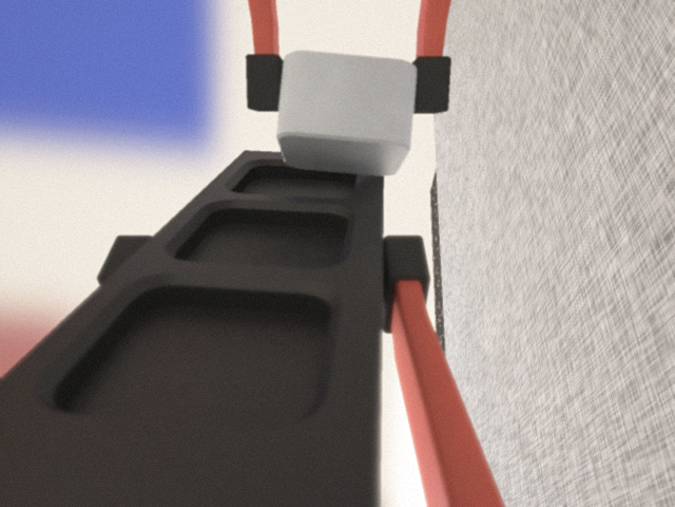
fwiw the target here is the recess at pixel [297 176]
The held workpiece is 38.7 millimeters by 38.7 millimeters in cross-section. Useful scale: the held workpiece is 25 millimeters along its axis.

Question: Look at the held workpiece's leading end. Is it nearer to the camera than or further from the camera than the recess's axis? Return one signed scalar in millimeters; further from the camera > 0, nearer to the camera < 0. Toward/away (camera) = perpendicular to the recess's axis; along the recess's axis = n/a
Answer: -13.4
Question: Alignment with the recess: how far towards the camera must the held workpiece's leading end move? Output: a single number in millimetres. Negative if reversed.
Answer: -13.4
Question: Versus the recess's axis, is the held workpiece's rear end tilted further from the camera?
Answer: yes
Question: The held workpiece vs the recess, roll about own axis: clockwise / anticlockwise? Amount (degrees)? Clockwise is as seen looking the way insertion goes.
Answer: 4° anticlockwise
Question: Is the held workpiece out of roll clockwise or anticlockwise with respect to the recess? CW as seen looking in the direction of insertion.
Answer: anticlockwise
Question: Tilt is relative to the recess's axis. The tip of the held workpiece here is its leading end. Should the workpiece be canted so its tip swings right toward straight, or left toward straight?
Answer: Right
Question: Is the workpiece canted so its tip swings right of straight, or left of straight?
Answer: Left
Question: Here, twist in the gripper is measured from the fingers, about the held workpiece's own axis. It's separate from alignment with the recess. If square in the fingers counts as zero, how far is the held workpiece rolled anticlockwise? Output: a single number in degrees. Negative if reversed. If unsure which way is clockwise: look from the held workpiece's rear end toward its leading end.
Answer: 1
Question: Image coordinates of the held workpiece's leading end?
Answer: (342, 158)
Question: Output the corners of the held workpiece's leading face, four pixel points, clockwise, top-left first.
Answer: (276, 134), (410, 146), (394, 177), (287, 167)
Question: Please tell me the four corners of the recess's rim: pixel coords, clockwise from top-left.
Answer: (254, 159), (358, 164), (351, 197), (224, 190)
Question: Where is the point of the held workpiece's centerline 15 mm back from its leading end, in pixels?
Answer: (346, 111)
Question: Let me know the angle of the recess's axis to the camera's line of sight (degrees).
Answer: 74
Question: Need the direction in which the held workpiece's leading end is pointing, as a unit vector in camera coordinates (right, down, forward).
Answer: [-0.09, 0.99, -0.09]
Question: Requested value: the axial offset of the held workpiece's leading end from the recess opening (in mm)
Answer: 9.9
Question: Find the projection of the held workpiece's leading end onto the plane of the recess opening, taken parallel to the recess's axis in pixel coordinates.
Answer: (341, 188)
